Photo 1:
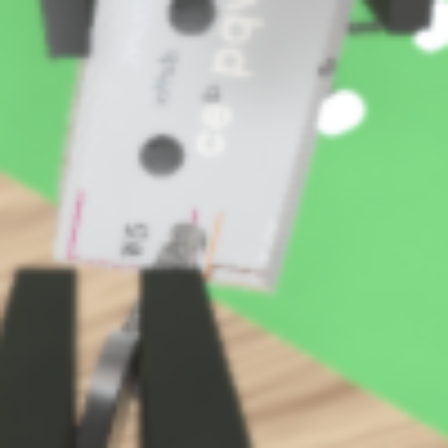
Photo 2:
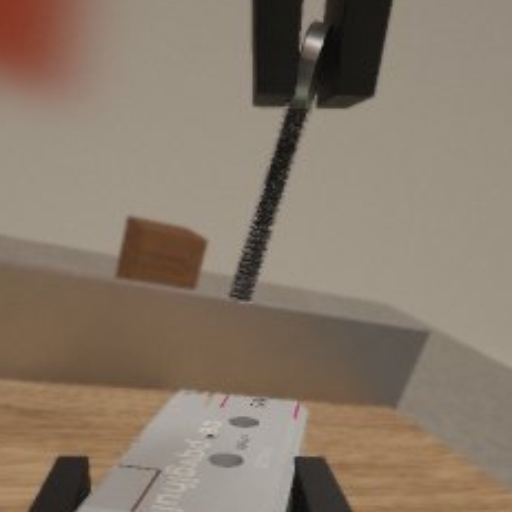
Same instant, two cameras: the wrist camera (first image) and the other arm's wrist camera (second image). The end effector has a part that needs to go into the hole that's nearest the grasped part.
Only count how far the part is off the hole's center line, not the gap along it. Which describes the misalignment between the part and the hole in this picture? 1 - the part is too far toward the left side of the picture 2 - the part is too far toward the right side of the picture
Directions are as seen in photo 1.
2
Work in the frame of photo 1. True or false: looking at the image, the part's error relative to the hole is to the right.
True
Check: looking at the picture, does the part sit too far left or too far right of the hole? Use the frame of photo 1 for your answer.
Too far right
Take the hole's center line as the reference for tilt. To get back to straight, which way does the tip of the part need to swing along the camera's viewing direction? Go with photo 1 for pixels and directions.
Toward the camera
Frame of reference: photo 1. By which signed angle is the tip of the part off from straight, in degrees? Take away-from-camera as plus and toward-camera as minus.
+3°
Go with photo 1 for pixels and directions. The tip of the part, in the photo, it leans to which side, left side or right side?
right
